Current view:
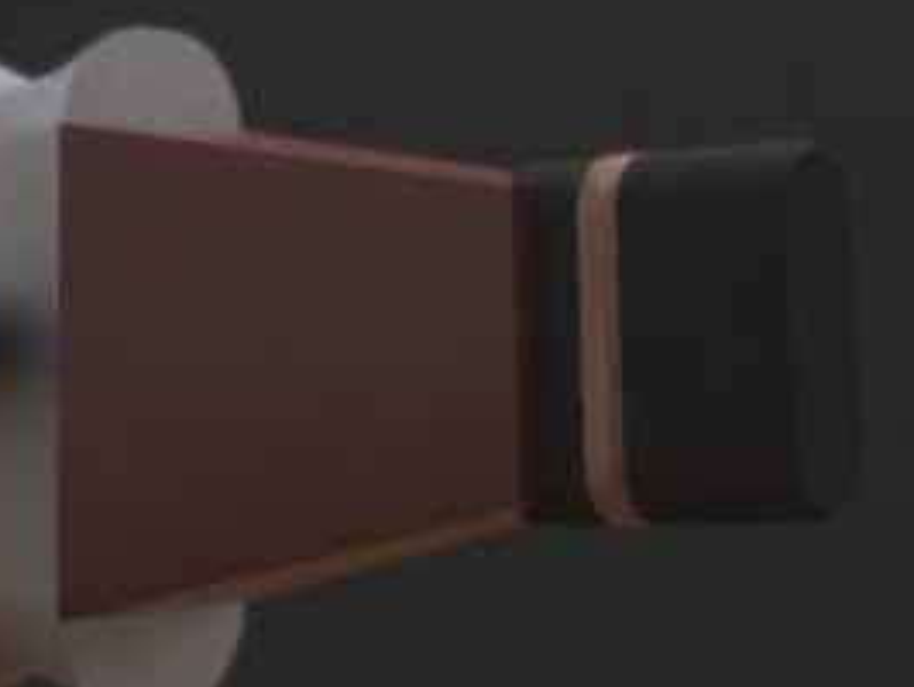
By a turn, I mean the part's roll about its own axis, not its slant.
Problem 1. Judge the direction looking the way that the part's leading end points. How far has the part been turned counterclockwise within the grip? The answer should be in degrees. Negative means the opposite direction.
-5
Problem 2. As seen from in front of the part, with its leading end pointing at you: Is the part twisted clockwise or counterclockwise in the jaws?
Counterclockwise
